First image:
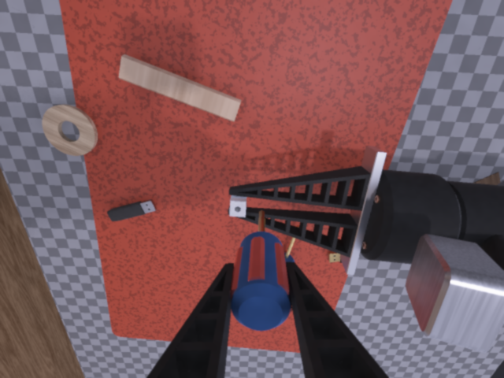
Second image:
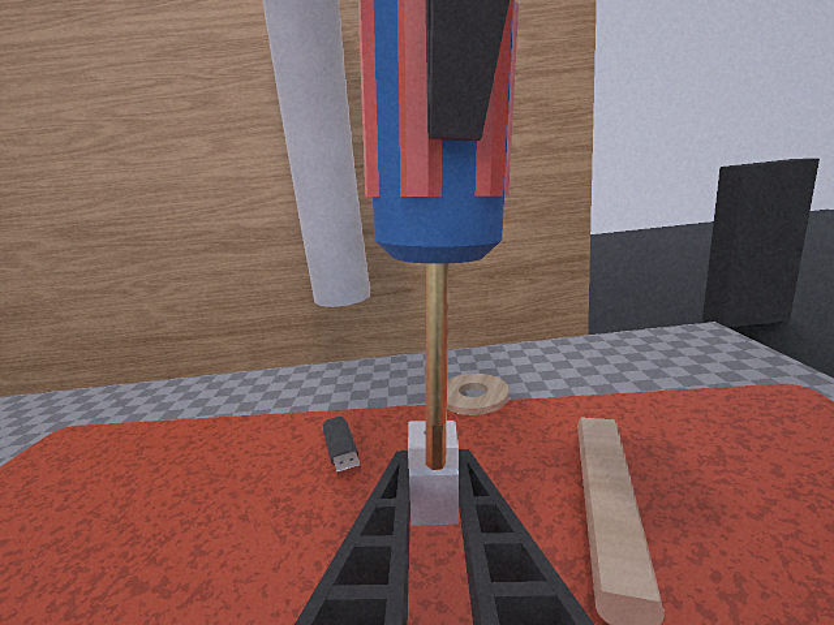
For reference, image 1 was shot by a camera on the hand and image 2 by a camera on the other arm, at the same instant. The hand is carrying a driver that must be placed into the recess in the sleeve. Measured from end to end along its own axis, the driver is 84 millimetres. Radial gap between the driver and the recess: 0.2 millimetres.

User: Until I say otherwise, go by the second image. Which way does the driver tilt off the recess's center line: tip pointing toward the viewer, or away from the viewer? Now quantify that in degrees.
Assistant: Toward, 2 degrees
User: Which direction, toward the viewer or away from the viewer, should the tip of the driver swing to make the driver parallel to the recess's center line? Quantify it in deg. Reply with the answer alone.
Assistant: Away, 2 degrees
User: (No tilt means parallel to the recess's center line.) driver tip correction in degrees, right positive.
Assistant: 2
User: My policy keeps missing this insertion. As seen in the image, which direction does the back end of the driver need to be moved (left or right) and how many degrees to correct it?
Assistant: Left, 2 degrees
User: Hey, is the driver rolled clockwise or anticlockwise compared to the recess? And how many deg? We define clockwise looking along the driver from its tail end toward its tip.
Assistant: Can't tell exactly from this view: somewhere between 1 degree anticlockwise and 32 degrees anticlockwise. A closer look or another angle would help.
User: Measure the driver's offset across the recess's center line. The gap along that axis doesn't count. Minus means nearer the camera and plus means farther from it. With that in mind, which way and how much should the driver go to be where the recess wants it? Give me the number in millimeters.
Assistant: +16.0 mm
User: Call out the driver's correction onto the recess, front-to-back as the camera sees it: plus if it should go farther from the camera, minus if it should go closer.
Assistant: +16.0 mm
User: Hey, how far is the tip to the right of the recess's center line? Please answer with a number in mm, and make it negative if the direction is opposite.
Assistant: 0.5
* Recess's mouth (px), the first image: [237, 209]
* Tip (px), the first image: [261, 212]
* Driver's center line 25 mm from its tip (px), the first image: [261, 231]
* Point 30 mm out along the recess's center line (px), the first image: [234, 232]
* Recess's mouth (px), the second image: [432, 432]
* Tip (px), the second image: [435, 465]
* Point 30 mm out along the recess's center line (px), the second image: [429, 312]
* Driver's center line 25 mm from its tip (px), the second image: [436, 346]
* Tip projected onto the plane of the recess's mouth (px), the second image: [436, 479]
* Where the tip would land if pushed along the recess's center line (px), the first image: [261, 210]
